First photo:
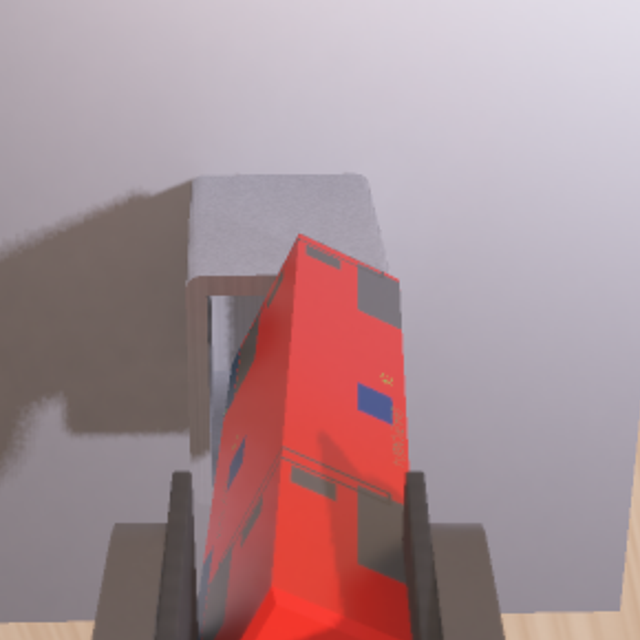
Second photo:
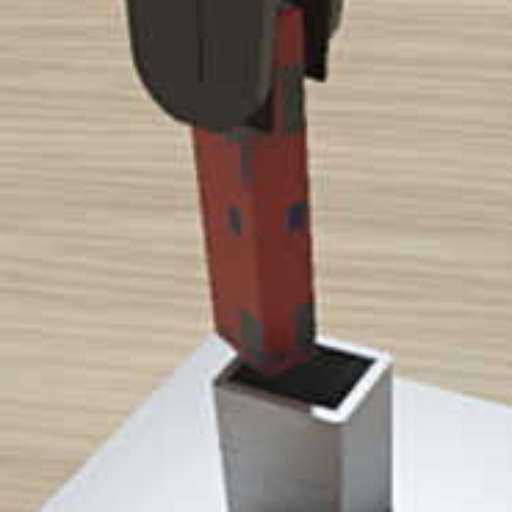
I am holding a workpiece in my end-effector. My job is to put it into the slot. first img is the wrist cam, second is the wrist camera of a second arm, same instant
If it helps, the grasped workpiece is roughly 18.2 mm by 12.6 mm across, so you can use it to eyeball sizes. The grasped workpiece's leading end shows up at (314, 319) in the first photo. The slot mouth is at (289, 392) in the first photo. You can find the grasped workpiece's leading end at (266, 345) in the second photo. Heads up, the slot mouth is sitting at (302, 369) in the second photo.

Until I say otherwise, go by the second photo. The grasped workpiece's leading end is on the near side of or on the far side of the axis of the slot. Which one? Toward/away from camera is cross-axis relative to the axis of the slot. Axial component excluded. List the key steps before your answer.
The second photo: tip at (266, 345), slot at (302, 369)
The first photo: tip at (314, 319), slot at (289, 392)
Let g be the gap along the axis, d the offset away from the second photo's camera, and s the offset to the right in the second photo
s ≈ -6.9 mm
In the second photo it looks 5.3 mm out along the axis: 0.8 g + 0.59 d + 0.01 s = 5.3
In the first photo it looks 3.5 mm across the axis (right is positive): 0.89 d + 0.45 s = 3.5
Solving: g = 1.2 mm, d = 7.4 mm
=> far side
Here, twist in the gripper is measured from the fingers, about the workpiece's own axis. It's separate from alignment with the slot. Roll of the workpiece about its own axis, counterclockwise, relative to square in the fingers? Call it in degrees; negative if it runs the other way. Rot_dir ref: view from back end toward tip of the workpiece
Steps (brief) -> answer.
Across its tip, its midline runs from (243, 357) to (287, 334)
Square in the fingers, that would run from (252, 361) to (278, 330)
So it's rolled about 26° clockwise
=> -26
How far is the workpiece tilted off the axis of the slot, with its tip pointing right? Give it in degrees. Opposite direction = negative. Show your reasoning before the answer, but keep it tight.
Tip at (266, 345)
30 mm back along its center line: (255, 223)
If it were straight, that would be at (255, 216)
The difference has a component of 0.5 px right
At about 5.32 px/mm, that's 0.5 / 5.32 = 0.1 mm
Its back end leans asin(0.1 / 30) = 0° that way
=> 0
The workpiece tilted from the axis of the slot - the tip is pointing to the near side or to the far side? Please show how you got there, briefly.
Tip at (266, 345)
30 mm back along its center line: (255, 223)
If it were straight, that would be at (255, 216)
The difference has a component of 6.5 px to the near side
At about 2.7 px/mm, that's 6.5 / 2.7 = 2.4 mm
Its back end leans asin(2.4 / 30) = 5° that way, so its tip points to the far side
=> far side
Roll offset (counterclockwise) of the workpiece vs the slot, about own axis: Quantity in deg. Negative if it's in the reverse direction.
-26
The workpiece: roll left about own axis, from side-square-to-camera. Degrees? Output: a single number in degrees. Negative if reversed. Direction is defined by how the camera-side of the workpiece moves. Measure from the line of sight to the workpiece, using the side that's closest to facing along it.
-32
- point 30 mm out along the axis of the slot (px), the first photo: (299, 510)
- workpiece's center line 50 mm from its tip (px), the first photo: (302, 545)
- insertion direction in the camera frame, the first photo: [-0.04, -0.47, 0.88]
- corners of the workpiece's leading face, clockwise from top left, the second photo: (220, 336), (264, 315), (312, 355), (267, 378)
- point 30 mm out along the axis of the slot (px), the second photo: (294, 240)
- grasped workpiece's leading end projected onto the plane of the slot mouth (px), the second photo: (266, 350)
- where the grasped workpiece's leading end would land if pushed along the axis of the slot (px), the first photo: (314, 315)
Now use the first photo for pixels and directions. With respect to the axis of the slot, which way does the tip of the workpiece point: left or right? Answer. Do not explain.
right
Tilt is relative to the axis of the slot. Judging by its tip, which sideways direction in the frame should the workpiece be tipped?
Left
